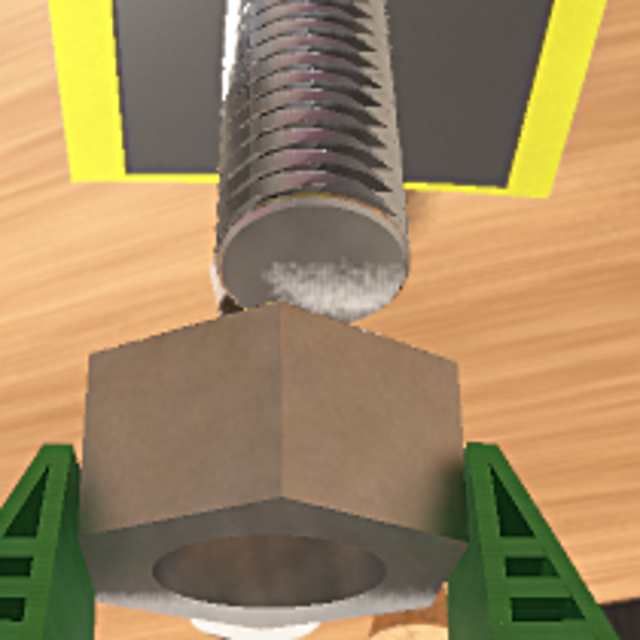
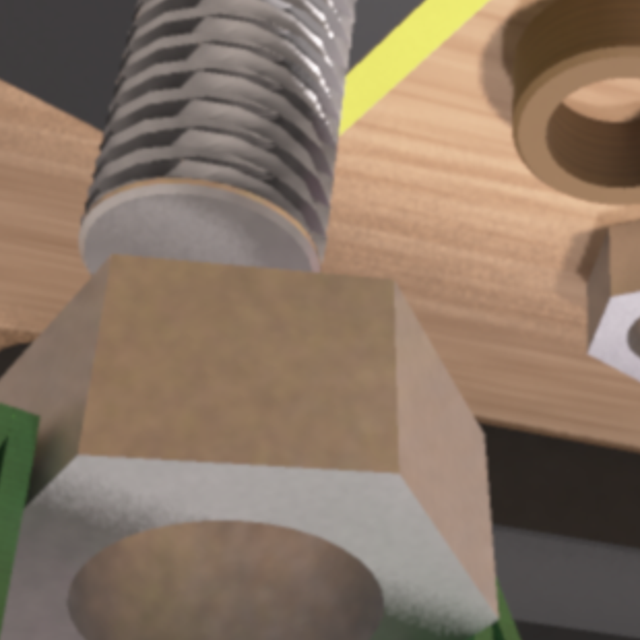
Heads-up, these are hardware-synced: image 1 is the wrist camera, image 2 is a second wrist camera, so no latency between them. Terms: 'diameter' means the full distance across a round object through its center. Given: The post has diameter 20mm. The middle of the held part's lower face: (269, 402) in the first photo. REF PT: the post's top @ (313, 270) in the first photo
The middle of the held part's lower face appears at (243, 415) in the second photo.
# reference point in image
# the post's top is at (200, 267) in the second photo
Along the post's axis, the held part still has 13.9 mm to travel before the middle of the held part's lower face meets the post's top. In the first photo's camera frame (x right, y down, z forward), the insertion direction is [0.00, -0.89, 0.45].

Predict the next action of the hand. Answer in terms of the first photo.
Tilt the held part's back end 9° to the near side, pivoting on its leading end. Shift the held part 4 mm right and 3 mm to the near side. Then guide it straight on.
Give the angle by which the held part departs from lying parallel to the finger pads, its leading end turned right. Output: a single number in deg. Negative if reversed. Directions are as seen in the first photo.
0
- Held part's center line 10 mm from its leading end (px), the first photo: (269, 501)
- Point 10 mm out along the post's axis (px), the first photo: (314, 349)
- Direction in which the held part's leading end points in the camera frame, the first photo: [-0.01, -0.95, 0.31]
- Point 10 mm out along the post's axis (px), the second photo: (181, 370)
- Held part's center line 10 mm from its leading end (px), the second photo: (235, 524)
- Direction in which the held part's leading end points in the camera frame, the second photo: [-0.10, -0.75, 0.66]
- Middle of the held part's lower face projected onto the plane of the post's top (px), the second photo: (265, 270)
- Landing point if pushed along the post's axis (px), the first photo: (270, 290)
